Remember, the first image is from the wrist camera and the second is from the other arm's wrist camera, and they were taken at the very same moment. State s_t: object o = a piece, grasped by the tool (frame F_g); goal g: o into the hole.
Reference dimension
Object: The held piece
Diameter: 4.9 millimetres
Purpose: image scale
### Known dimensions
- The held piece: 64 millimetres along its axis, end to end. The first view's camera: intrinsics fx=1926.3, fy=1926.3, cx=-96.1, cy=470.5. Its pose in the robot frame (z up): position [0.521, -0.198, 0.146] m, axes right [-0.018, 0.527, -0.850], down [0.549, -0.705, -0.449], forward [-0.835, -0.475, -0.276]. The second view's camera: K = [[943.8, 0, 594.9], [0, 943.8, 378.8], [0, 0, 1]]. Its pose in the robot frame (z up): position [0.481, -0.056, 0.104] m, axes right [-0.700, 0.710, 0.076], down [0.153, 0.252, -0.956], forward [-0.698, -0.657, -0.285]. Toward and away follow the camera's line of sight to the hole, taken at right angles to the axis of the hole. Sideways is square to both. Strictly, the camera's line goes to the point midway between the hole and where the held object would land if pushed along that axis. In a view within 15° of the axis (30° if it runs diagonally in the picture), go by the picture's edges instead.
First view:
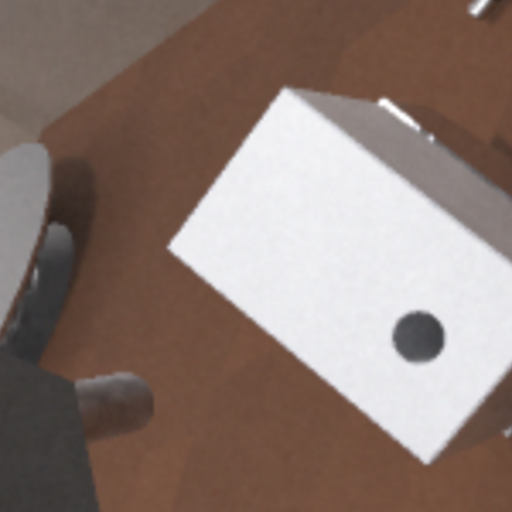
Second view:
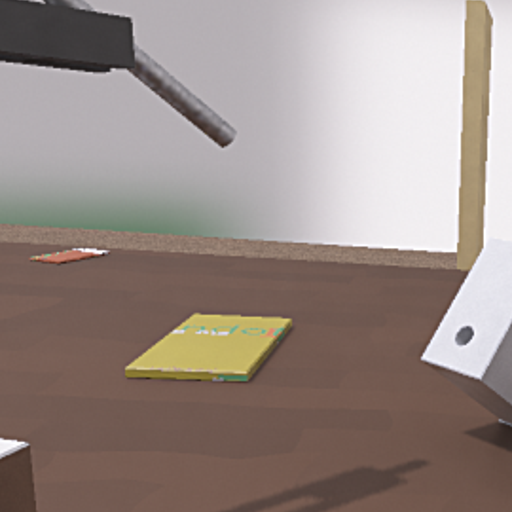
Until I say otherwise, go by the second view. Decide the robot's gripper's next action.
Shift the piece 0.7 mm towards the camera. Then push it straight in.
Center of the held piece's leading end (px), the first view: [126, 403]
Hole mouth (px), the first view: [418, 337]
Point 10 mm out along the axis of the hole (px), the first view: [396, 342]
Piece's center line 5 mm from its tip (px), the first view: [101, 408]
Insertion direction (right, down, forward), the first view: [0.49, -0.12, 0.86]
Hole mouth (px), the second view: [464, 335]
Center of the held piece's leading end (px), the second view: [227, 138]
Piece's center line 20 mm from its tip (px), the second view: [151, 74]
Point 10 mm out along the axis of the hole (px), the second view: [443, 318]
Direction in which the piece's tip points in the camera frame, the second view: [0.46, 0.44, 0.77]
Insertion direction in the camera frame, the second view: [0.46, 0.44, 0.77]
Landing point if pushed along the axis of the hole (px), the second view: [462, 334]
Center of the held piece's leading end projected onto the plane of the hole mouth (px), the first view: [414, 340]
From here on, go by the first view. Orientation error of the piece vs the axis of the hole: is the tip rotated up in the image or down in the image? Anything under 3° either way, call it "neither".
neither
